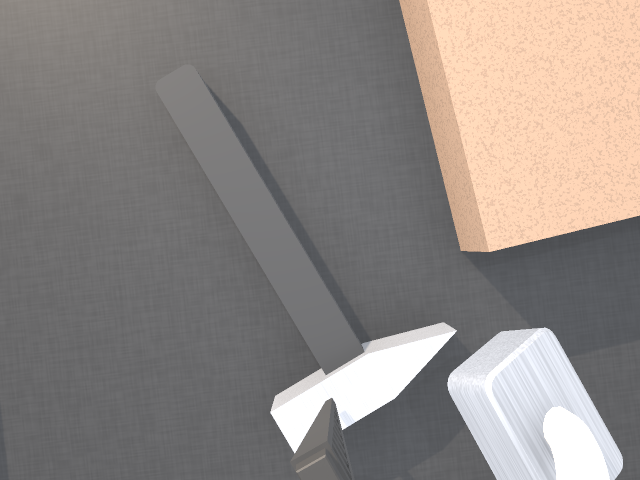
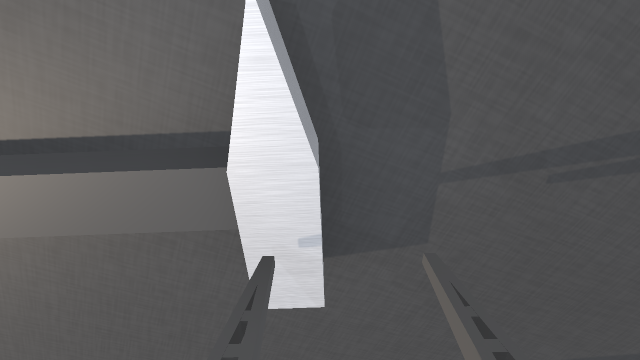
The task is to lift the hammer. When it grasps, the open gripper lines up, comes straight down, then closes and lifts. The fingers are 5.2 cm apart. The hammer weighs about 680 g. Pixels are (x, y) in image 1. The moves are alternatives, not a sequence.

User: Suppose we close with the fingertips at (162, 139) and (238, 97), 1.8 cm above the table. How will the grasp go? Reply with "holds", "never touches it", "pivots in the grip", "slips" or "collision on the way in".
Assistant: pivots in the grip

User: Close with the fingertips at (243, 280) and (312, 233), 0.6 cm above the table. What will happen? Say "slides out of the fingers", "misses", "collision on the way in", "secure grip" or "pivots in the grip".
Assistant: pivots in the grip

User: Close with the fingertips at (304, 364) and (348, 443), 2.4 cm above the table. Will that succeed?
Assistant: Yes

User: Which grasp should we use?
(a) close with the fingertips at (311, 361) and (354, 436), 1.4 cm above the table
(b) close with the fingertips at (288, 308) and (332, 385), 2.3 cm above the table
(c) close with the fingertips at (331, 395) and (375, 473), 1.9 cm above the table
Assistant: (a)

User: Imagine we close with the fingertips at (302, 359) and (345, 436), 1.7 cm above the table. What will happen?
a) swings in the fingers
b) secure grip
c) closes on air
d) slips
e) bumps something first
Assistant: b

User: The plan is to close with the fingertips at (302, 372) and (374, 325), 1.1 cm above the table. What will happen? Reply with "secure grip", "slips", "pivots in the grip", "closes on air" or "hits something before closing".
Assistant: secure grip
